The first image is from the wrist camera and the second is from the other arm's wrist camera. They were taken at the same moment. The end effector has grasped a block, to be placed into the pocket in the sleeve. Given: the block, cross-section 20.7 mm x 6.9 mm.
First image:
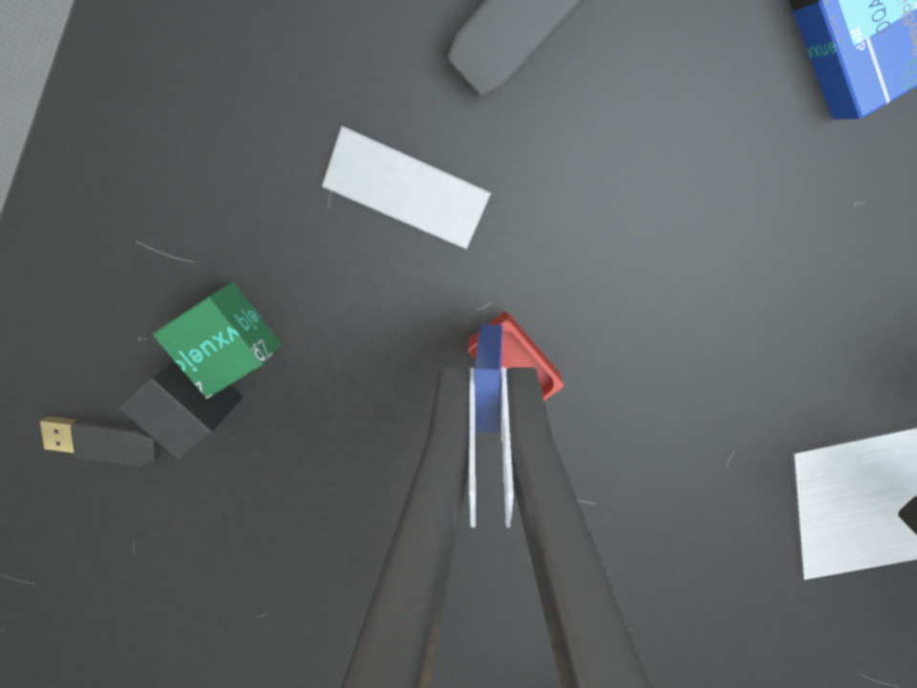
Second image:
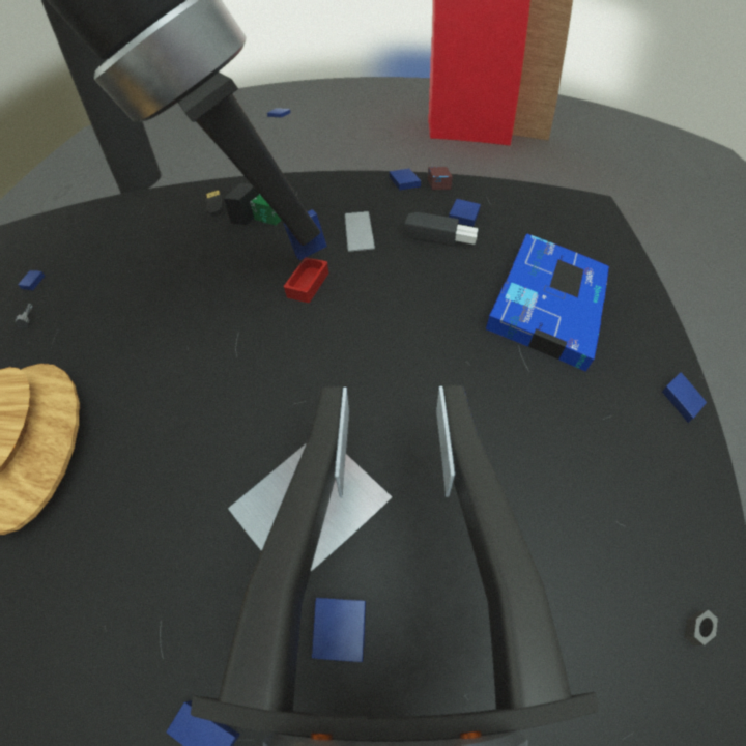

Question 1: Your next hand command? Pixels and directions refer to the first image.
Tilt the block's back end 5° right and 7° to the near side, pivoting on its leading end. Roll it 39° counterclockwise, as seen from its back end. Shift the block 7.4 mm right and 10.2 mm to the far side. Then guide it straight in.
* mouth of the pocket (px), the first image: [516, 368]
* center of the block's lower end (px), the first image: [491, 353]
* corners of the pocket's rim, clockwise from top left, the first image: [473, 351], [506, 325], [559, 385], [525, 409]
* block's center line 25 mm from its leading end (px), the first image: [487, 398]
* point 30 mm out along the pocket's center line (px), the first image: [523, 411]
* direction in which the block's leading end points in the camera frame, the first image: [0.10, -0.47, 0.88]
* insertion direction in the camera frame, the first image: [0.03, -0.36, 0.93]
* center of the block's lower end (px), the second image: [311, 251]
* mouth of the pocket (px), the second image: [305, 273]
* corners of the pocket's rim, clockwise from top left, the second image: [306, 258], [324, 262], [305, 289], [286, 285]
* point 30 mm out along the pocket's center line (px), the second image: [298, 237]
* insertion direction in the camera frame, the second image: [0.03, 0.57, 0.82]
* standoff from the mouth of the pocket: 9.1 mm
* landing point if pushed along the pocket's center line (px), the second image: [313, 261]
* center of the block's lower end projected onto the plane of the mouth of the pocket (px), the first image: [490, 343]
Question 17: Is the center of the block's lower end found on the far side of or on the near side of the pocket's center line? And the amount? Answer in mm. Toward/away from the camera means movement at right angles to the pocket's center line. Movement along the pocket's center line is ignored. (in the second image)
far side, 10.9 mm
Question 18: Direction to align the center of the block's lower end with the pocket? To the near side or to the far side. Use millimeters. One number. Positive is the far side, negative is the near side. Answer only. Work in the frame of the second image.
-10.9
